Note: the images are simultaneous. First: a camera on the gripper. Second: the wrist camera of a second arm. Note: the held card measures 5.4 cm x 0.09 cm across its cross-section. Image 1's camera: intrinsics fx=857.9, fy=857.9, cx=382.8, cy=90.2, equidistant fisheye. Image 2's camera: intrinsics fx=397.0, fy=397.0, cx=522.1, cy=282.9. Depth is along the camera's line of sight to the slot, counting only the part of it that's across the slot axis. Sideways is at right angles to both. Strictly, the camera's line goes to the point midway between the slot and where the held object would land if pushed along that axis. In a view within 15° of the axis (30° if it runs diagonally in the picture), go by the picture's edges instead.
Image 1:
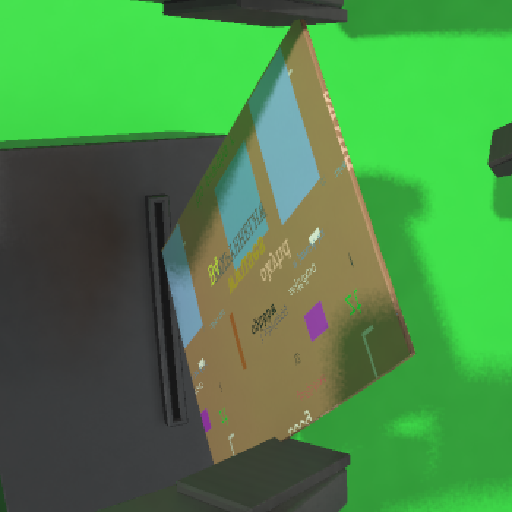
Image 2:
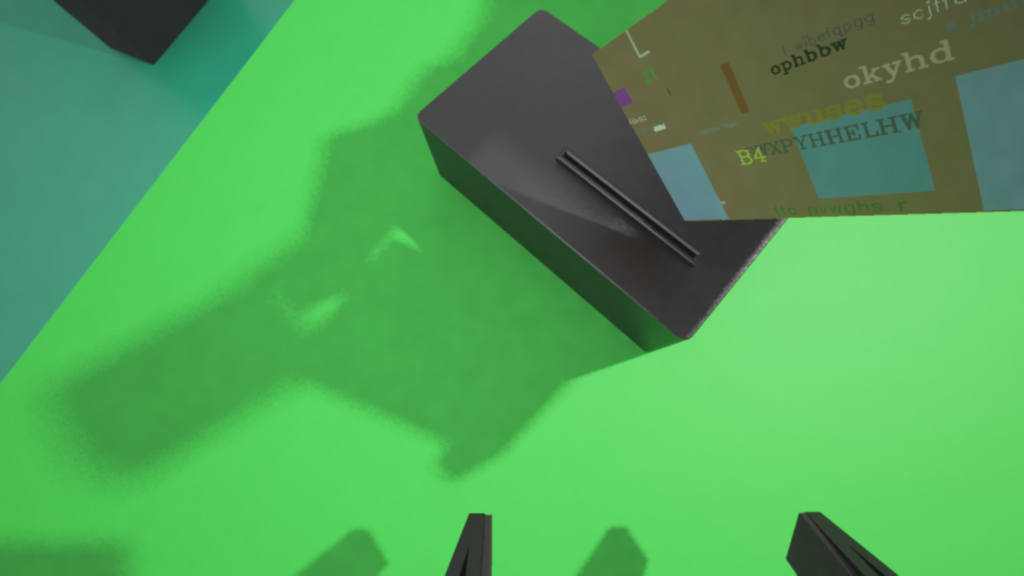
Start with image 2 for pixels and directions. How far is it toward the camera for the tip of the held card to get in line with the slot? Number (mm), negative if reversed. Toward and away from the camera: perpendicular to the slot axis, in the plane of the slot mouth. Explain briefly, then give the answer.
Image 2: tip at (643, 144), slot at (628, 202)
Image 1: tip at (189, 361), slot at (167, 315)
Let g be the gap along the axis, d the offset away from image 2's camera, and s the offset to the right in image 2
s ≈ -3.7 mm
In image 2 it looks 15.9 mm out along the axis: 0.51 g + 0.86 d + 0.02 s = 15.9
In image 1 it looks 9.2 mm out along the axis: 0.41 g - 0.54 d - 0.74 s = 9.2
Solving: g = 22.6 mm, d = 5.2 mm
Answer: 5.2
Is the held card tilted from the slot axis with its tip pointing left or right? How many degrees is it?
32° left
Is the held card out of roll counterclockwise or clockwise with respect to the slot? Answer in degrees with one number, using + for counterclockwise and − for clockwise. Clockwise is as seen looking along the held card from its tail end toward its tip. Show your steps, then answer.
Across its tip, its midline runs from (595, 59) to (683, 216)
Matched to the slot, that would run from (592, 61) to (685, 214)
So it's rolled about 3° clockwise
Answer: -3
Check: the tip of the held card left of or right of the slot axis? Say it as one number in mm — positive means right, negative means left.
-3.7
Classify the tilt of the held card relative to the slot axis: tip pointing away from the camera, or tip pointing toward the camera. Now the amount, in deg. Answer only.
9° away
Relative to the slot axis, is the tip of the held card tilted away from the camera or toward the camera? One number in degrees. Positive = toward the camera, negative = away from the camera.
-9
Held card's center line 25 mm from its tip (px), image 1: (221, 323)
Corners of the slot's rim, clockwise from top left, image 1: (156, 206), (163, 205), (181, 416), (174, 418)
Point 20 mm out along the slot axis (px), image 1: (199, 334)
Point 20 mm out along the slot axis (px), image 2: (645, 169)
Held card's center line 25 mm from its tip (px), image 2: (719, 122)
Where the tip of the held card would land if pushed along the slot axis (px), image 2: (623, 185)
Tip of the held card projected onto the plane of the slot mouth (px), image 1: (154, 336)
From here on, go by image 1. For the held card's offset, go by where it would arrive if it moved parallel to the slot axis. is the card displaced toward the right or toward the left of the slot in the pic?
toward the left
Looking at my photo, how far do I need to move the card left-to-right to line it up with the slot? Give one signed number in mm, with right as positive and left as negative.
+3.7 mm
